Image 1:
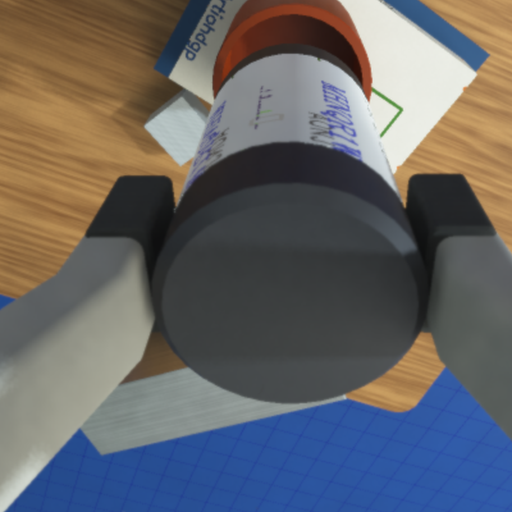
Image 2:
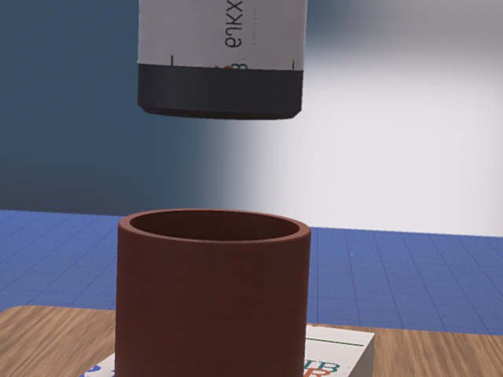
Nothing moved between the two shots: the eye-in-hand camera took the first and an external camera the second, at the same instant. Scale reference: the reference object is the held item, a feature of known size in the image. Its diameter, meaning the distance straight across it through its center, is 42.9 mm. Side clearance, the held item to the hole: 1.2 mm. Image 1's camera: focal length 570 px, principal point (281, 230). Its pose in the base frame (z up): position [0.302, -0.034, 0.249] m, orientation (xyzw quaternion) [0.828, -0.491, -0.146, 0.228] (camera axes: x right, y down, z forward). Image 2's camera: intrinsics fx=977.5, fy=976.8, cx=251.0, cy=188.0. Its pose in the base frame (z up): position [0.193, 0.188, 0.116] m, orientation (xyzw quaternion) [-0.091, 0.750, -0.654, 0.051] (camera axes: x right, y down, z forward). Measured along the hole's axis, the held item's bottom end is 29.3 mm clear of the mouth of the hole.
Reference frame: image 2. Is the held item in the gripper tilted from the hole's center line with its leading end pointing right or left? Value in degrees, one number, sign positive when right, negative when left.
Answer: 0
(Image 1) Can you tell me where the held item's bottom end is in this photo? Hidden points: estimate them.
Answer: (290, 120)
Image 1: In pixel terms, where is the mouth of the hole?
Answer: (292, 88)
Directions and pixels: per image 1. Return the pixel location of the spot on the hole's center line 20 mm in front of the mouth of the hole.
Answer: (291, 109)
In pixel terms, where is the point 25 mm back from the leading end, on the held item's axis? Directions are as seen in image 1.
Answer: (290, 158)
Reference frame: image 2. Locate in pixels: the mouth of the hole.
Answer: (214, 224)
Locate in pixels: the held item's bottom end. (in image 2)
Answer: (219, 114)
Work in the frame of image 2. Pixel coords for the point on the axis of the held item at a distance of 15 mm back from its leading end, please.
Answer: (221, 56)
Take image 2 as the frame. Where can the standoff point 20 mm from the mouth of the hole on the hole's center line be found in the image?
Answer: (217, 149)
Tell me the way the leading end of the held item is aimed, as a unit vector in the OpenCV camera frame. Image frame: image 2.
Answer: [-0.04, 0.99, 0.14]
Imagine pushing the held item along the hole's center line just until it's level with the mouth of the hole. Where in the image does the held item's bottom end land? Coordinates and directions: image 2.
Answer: (215, 224)
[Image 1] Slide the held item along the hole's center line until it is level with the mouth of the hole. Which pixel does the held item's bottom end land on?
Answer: (291, 88)
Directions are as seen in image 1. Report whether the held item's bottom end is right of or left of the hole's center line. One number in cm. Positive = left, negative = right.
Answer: 0.0
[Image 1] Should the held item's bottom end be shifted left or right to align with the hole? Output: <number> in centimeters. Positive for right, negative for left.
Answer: 0.0
